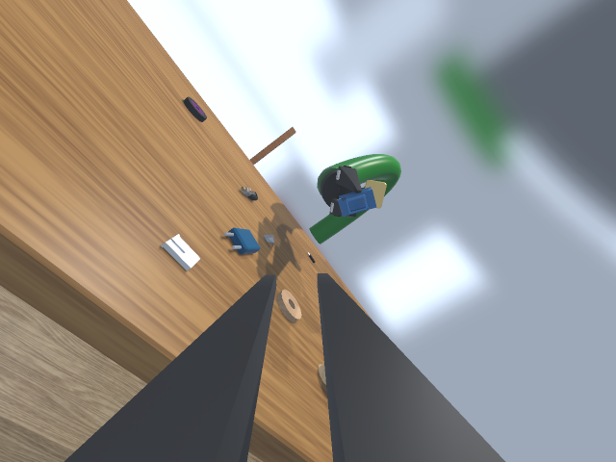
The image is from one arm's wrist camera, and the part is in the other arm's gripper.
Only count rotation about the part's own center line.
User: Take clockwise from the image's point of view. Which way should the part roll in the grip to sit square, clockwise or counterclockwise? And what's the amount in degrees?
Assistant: clockwise, 27 degrees
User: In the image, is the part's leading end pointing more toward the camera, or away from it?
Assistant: toward
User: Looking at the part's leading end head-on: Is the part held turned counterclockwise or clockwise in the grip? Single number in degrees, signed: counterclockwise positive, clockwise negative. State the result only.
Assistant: 27
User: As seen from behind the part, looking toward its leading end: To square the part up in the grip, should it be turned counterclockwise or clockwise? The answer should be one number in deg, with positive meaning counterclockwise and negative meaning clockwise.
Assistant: 27
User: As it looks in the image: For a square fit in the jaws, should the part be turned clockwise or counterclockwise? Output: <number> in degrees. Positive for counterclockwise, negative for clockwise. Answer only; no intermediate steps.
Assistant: -27
